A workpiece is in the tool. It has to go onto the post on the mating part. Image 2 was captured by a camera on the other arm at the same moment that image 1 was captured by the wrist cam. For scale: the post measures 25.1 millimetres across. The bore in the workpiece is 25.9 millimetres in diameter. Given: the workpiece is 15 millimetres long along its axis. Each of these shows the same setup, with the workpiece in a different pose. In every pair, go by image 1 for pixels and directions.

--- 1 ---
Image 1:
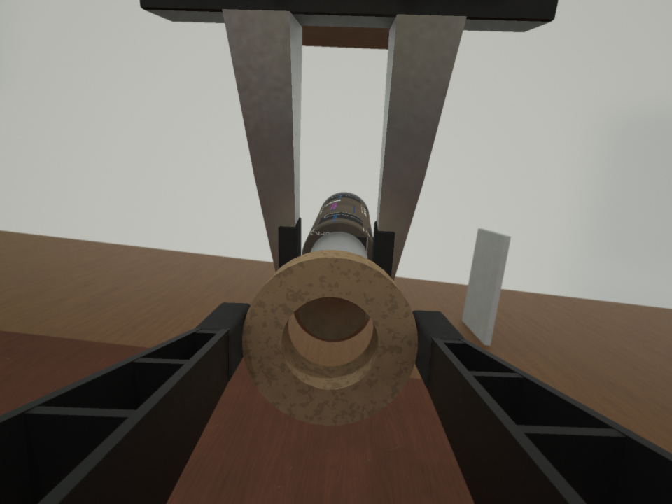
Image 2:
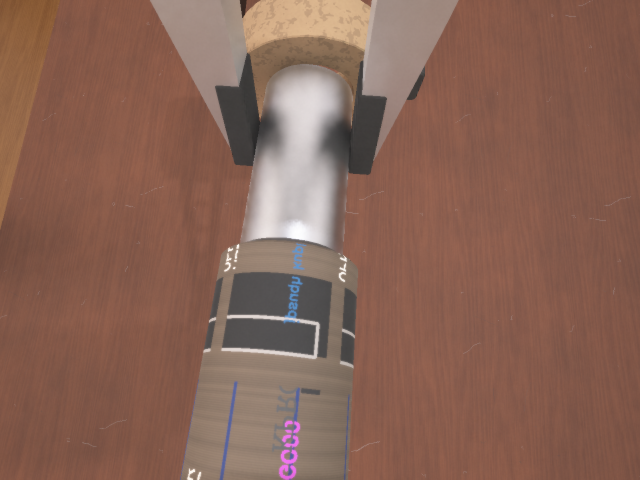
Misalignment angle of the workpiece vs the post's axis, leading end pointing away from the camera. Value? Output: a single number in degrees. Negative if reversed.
8
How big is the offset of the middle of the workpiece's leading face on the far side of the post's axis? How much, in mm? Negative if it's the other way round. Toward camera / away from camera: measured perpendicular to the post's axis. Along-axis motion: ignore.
4
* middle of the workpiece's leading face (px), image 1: [330, 326]

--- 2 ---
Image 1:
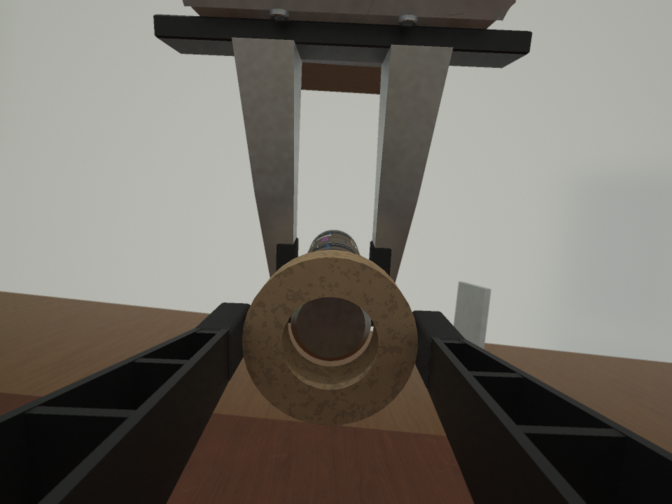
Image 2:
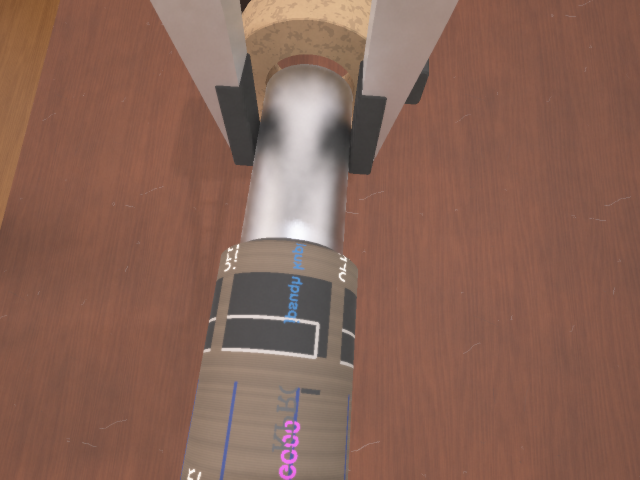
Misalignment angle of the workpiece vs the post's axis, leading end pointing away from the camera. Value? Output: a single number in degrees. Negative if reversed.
0
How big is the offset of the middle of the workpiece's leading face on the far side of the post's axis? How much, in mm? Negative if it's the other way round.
0
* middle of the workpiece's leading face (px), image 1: [330, 326]
